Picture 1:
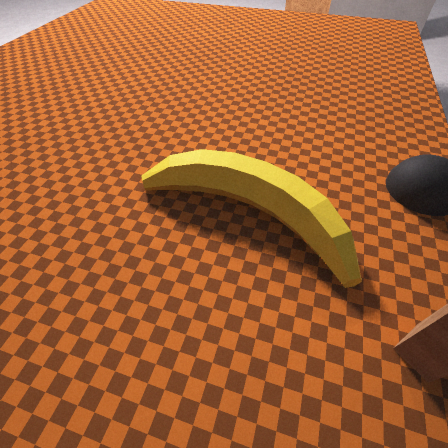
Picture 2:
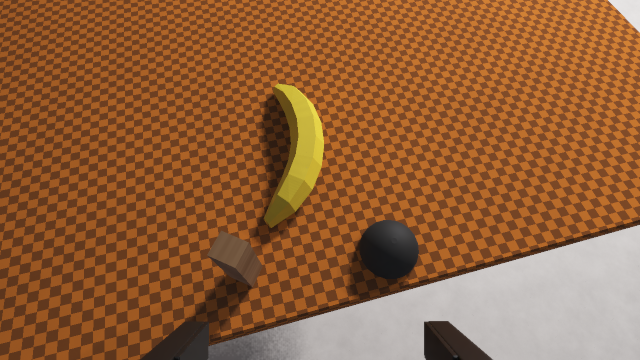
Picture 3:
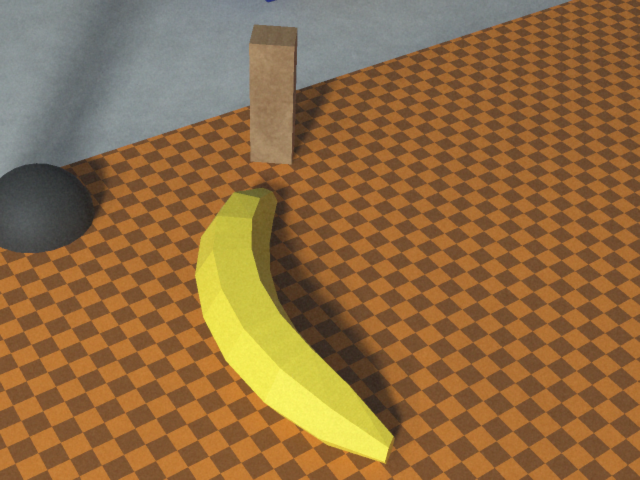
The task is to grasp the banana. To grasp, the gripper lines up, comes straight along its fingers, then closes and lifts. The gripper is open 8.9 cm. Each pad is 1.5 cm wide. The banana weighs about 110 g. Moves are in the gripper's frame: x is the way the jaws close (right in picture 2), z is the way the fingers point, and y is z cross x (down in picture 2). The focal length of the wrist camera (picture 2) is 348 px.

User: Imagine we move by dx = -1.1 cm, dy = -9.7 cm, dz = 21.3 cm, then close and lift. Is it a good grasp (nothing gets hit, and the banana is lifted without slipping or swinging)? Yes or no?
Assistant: Yes

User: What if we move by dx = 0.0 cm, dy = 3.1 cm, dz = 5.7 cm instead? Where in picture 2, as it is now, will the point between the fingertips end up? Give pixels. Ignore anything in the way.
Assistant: (316, 352)

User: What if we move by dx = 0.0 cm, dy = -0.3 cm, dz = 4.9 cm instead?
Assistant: (316, 296)

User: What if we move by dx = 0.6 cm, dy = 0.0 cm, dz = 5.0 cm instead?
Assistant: (327, 301)

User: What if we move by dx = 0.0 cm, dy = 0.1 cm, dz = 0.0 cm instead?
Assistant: (316, 341)
